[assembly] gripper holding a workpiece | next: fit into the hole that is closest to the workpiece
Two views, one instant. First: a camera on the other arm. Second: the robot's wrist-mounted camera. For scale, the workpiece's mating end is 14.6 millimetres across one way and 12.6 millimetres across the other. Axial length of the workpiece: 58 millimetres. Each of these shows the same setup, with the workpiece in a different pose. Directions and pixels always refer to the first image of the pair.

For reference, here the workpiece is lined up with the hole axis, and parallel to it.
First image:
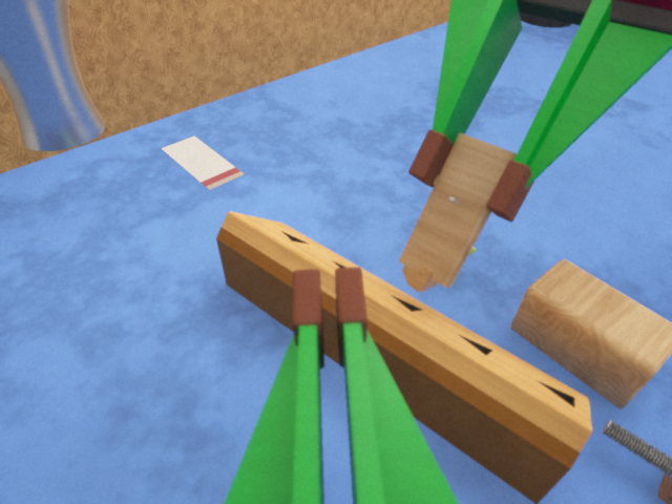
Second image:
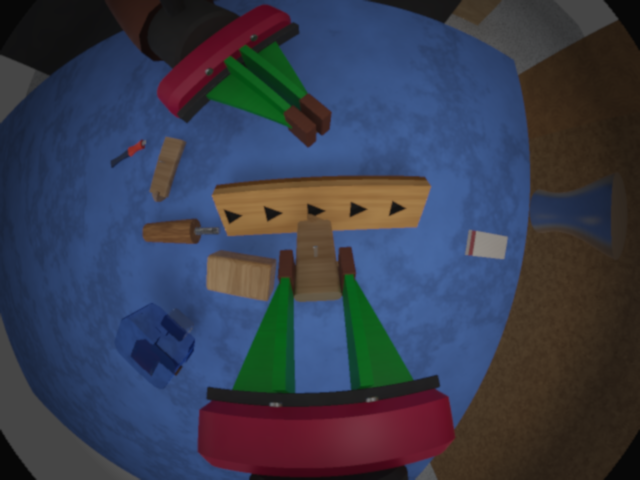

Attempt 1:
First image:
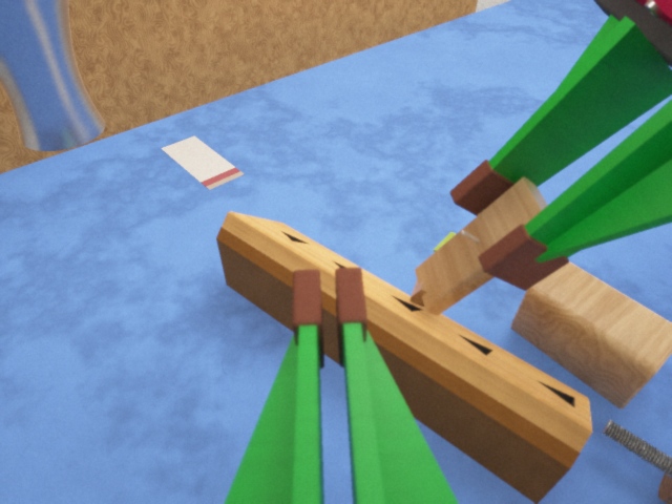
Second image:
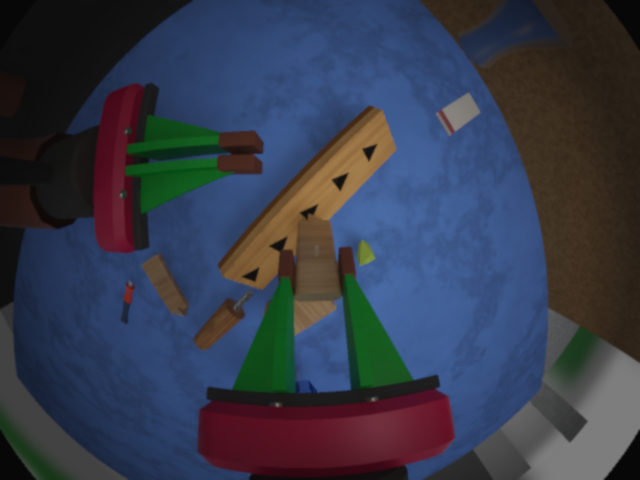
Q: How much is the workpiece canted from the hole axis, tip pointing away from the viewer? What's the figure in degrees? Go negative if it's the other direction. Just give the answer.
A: 23
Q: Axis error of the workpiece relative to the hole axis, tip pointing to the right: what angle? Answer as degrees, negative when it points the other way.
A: -21

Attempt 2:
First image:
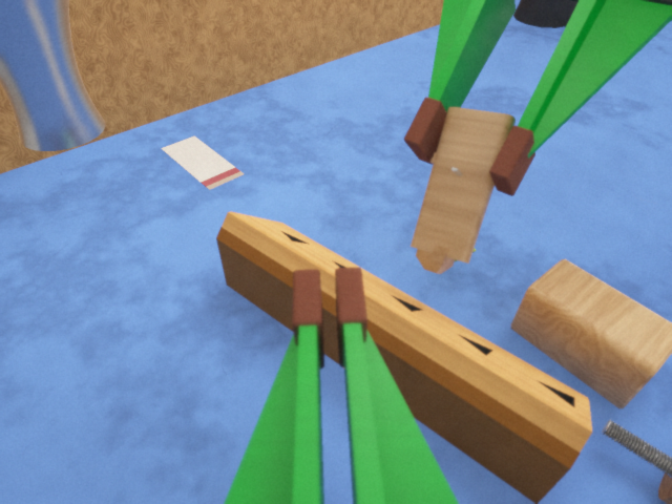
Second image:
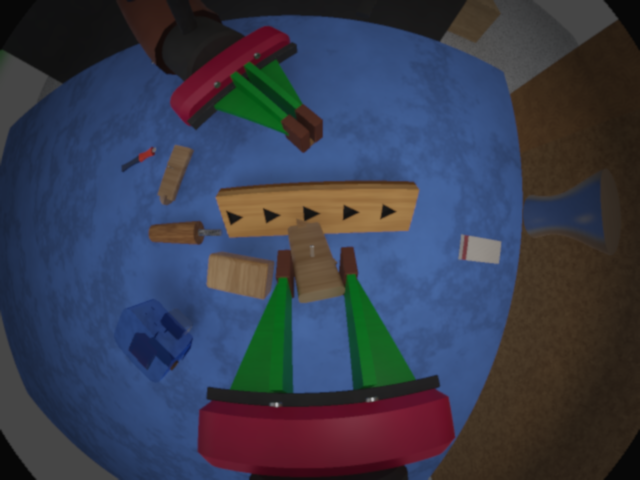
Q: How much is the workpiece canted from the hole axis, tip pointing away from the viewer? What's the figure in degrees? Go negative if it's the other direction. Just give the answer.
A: -3
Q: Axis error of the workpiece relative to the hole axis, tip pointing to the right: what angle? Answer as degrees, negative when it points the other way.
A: 10
